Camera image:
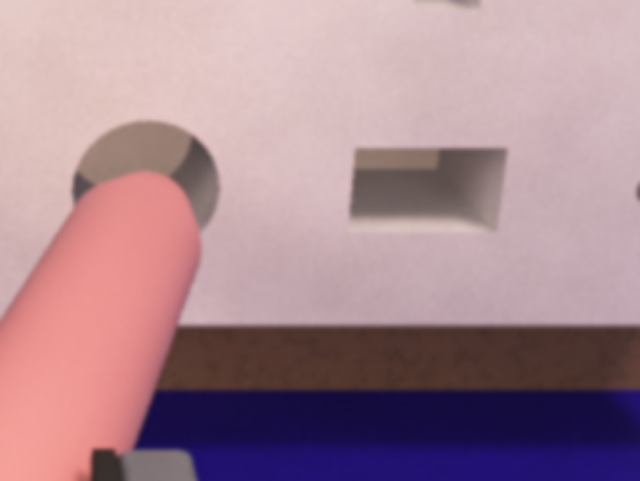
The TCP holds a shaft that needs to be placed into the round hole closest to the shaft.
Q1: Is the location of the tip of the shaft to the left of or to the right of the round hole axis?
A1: Left
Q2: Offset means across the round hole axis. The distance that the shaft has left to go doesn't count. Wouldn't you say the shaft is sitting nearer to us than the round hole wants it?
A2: No
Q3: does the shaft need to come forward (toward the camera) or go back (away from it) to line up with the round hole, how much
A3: forward, 2 mm
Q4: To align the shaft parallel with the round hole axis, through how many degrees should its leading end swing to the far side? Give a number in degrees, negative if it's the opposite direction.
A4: -6
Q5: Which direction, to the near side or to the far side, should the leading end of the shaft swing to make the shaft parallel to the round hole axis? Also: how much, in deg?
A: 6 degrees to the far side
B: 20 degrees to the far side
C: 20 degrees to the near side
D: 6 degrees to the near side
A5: D
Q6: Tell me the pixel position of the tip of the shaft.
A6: [148, 212]
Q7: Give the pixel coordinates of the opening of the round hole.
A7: [145, 190]
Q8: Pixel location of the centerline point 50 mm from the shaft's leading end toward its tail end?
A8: [68, 370]
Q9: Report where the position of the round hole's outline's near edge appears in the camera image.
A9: [125, 123]
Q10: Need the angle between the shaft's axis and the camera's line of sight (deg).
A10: 25 degrees
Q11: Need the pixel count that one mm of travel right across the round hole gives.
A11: 6.3
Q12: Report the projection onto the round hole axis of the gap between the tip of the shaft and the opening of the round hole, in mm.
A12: 4 mm
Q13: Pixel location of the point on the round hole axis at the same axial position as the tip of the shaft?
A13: [148, 199]
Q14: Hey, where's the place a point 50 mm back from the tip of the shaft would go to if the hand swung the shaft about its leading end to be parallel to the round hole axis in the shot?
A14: [201, 383]
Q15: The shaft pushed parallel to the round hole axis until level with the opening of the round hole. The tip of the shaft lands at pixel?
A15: [145, 202]
